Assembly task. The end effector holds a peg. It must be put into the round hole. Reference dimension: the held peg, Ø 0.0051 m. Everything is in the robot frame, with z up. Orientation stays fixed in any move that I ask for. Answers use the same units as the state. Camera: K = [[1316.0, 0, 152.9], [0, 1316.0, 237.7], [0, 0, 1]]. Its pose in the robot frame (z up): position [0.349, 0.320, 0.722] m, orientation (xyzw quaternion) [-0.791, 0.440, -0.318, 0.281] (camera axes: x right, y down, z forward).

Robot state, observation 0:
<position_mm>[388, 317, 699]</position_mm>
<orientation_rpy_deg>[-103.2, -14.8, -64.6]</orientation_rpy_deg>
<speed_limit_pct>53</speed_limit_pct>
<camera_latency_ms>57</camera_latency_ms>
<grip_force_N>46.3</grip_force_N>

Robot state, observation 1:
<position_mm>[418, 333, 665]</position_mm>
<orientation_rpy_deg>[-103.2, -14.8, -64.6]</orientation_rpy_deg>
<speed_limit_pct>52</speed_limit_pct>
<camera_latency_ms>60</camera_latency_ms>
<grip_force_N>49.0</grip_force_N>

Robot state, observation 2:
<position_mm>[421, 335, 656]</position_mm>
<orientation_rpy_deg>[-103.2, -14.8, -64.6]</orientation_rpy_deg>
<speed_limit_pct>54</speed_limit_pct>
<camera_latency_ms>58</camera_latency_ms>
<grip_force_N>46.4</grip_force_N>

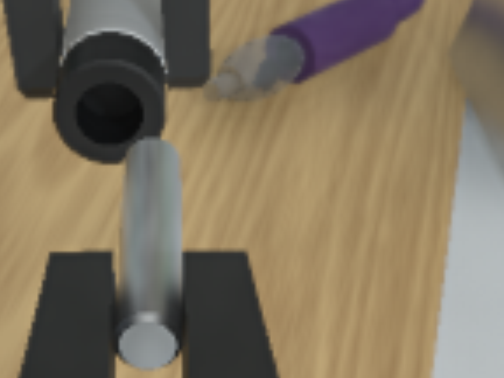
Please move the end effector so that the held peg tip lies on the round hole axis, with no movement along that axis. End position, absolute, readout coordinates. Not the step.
[419, 339, 655]

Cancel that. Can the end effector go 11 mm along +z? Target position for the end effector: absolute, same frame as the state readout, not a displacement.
[421, 335, 667]
